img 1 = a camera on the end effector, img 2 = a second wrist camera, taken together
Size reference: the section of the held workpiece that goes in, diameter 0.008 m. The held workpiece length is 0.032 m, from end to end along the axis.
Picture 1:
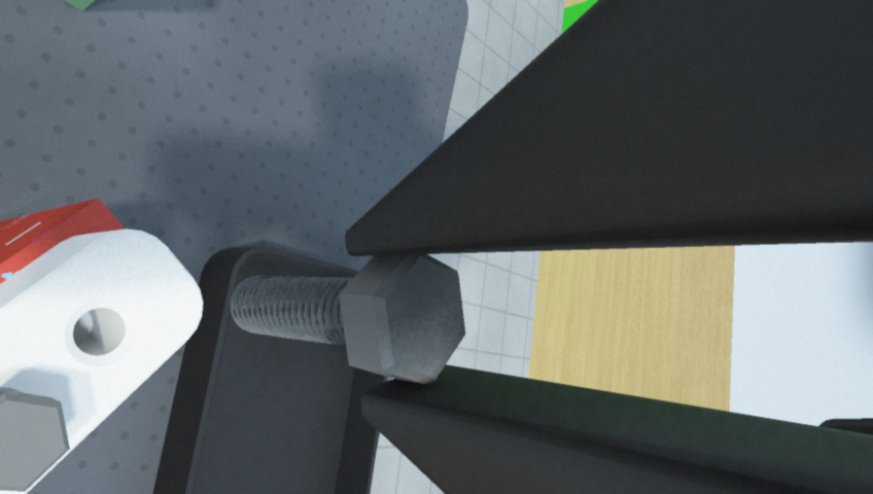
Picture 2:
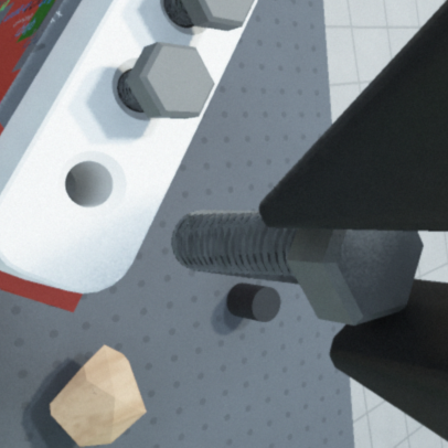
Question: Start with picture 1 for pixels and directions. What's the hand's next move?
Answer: Shift the held workpiece 7.1 mm down in the image and 4.5 mm closer to the camera. Then push it straight in.

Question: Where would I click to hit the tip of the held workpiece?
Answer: (255, 303)

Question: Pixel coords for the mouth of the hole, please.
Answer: (103, 332)

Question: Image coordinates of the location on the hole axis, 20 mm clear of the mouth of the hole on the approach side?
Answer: (152, 341)

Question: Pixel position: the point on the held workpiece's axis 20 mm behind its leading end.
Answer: (349, 311)

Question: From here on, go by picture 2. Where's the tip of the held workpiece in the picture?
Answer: (197, 240)

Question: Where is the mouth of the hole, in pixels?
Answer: (93, 184)

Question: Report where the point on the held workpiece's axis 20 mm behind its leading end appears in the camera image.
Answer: (298, 247)

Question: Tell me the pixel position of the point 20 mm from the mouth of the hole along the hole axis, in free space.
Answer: (148, 182)

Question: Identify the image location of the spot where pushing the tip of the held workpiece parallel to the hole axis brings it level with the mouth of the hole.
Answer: (75, 229)

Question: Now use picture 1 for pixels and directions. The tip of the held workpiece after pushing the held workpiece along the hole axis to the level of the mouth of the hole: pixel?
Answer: (139, 296)

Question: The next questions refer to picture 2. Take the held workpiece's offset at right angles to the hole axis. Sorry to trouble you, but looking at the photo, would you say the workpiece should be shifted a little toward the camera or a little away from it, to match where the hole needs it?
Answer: away
